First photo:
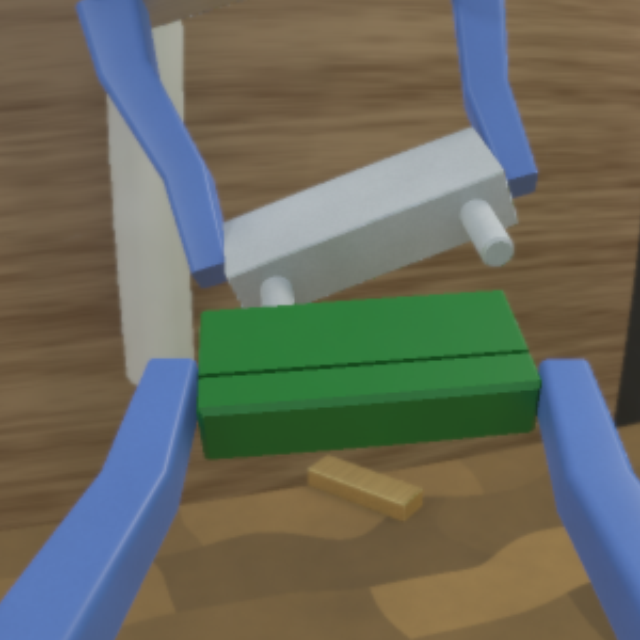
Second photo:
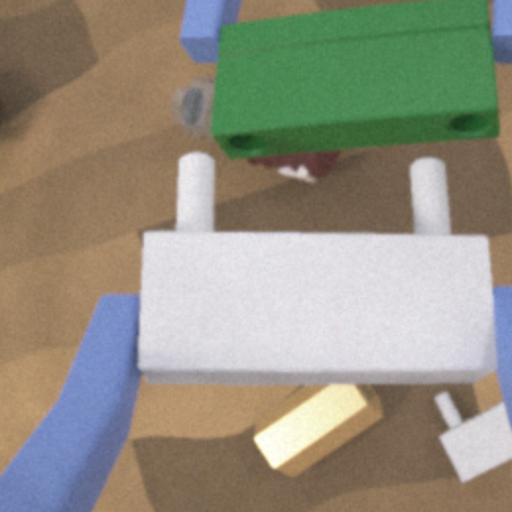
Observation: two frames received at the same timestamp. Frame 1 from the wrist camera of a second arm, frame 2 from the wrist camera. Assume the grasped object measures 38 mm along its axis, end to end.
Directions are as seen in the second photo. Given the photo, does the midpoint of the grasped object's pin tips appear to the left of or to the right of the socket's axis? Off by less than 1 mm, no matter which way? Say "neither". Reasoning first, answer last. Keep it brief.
Leading end at [313, 160], socket at [355, 135]
Gap along the axis ≈ 5.4 mm
Pushed straight in, it lands at [314, 133]
Its miss has a component of 40.8 px left
Scale that way ≈ 5.65 px/mm
Offset = 40.8 / 5.65 = 7.2 mm
=> Left
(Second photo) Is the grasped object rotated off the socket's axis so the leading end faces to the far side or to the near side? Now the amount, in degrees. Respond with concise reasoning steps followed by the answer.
If it were straight, the grasped object would be seen about 63° from end-on
It's seen about 64° from end-on
Its back end leans 64 - 63 = 1° to the far side, so its leading end points to the near side
=> Near side, 1°
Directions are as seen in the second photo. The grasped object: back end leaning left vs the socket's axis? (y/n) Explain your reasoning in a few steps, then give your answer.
Leading end at [313, 160]
30 mm back along its center line: [317, 328]
If it were straight, that would be at [308, 327]
The difference has a component of 9.0 px right
At about 6.19 px/mm, that's 9.0 / 6.19 = 1.5 mm
Its back end leans asin(1.5 / 30) = 3° that way, so its leading end points left
=> No
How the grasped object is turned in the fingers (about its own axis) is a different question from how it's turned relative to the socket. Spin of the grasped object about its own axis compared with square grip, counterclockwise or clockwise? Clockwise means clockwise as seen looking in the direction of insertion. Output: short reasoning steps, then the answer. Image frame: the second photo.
Across its leading end, its midline runs from [180, 159] to [443, 163]
Square in the fingers, that would run from [181, 164] to [445, 158]
So it's rolled about 6° clockwise
=> Clockwise
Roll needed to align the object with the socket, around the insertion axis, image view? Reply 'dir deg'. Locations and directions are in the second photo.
ccw 19
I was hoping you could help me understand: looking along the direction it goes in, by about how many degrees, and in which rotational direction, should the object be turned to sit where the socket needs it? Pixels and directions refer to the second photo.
19° counterclockwise
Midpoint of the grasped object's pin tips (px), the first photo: [390, 294]
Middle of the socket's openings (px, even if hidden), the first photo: [354, 324]
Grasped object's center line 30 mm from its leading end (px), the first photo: [362, 215]
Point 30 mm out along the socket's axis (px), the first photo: [337, 235]
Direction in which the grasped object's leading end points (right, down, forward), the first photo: [0.15, 0.58, -0.80]
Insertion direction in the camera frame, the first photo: [0.11, 0.61, -0.79]
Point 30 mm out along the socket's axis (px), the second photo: [353, 297]
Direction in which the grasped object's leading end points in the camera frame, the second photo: [-0.01, -0.95, 0.30]
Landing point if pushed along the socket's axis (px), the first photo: [395, 312]
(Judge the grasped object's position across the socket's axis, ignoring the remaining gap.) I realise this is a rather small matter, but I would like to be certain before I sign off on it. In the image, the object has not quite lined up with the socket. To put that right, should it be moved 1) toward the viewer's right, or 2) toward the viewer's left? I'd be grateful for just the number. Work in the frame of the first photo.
2
